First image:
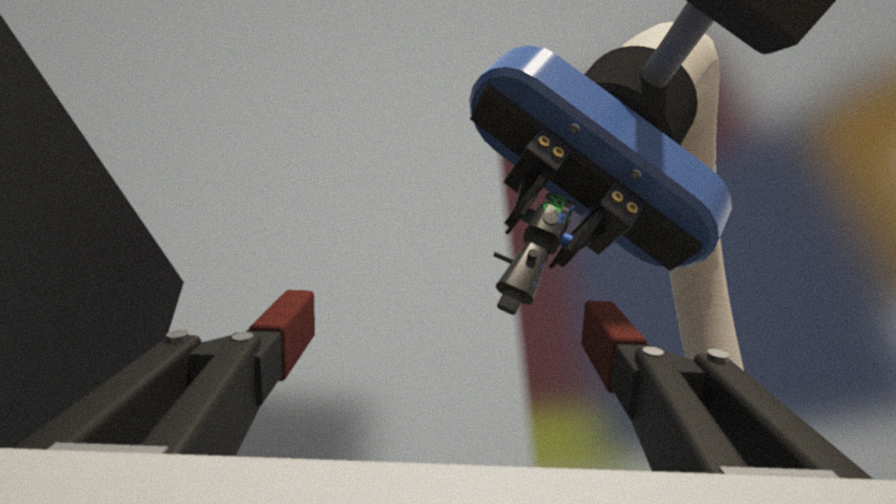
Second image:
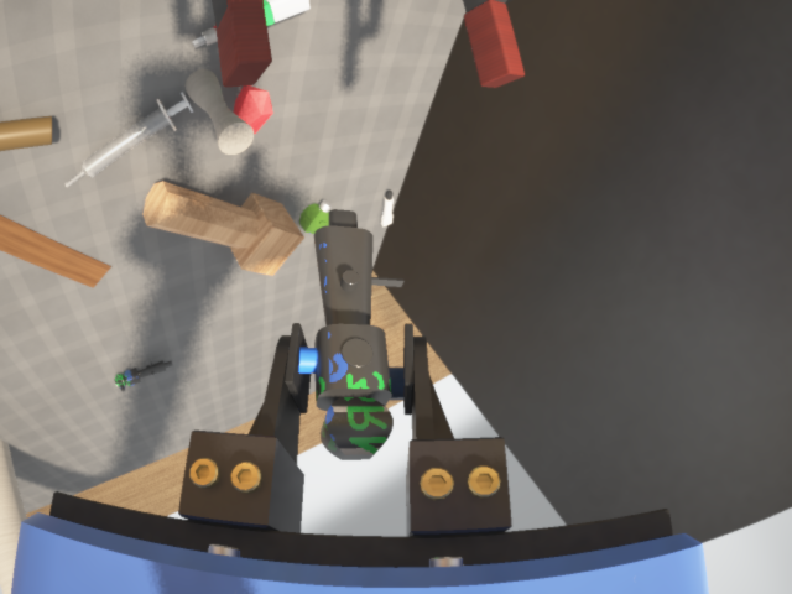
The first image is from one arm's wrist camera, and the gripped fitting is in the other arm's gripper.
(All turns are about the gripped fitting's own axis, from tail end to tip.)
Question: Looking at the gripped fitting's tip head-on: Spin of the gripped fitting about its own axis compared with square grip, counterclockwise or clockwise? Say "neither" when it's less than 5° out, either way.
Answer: Counterclockwise
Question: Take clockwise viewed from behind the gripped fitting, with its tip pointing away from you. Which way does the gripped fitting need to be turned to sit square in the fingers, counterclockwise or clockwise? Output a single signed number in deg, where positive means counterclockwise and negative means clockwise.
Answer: 15.0
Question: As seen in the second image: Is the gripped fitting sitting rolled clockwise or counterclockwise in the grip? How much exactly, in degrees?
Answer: Clockwise, 15.0°
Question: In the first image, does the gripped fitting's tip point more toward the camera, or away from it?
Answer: Toward
